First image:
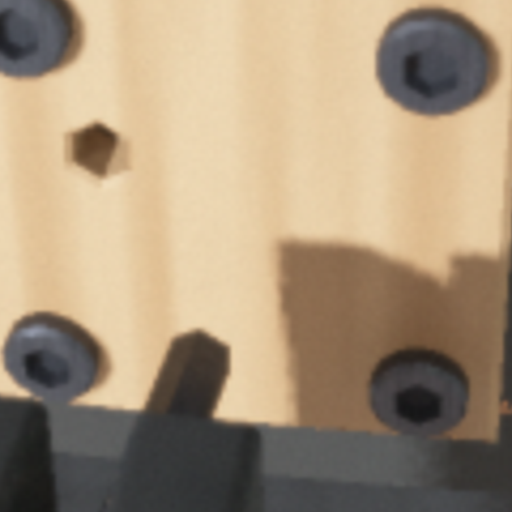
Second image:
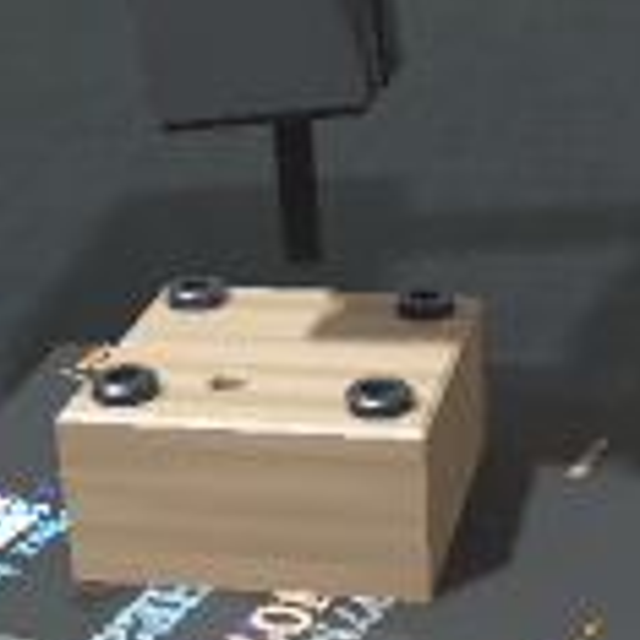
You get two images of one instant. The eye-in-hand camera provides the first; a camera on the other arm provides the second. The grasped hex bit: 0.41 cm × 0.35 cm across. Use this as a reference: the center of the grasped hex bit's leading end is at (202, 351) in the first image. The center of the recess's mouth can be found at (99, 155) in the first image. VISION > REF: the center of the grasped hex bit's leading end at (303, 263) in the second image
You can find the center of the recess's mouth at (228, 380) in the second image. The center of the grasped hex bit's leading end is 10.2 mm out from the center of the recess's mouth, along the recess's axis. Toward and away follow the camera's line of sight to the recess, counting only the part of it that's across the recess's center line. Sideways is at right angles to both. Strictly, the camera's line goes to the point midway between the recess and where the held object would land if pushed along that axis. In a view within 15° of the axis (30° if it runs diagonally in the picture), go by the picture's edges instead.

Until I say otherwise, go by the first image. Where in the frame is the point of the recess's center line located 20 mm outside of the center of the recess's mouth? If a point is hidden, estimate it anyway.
(21, 359)
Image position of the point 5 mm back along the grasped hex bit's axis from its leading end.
(181, 405)
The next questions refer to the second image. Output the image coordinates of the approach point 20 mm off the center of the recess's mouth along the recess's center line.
(214, 198)
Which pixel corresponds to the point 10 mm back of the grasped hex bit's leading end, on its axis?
(296, 176)
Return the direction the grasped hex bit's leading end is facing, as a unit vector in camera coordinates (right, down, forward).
[0.02, 0.88, 0.48]
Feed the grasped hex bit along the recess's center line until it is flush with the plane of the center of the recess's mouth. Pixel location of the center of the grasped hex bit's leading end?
(309, 351)
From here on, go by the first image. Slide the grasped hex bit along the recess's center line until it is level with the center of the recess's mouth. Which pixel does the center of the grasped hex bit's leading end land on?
(228, 250)
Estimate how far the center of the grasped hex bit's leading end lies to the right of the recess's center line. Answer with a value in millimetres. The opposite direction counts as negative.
9.8
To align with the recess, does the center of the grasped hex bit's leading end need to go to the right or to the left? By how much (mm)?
9.8 mm left
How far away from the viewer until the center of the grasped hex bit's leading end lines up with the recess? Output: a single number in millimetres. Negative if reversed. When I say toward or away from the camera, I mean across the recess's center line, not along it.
-3.9
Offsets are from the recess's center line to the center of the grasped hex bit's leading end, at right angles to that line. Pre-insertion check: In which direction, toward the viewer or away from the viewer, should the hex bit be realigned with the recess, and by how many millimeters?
Toward the viewer, 3.9 mm
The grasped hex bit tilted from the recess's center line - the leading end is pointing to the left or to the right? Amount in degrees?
5 degrees right
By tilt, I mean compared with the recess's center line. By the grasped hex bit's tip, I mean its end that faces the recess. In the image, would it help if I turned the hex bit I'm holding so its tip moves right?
No
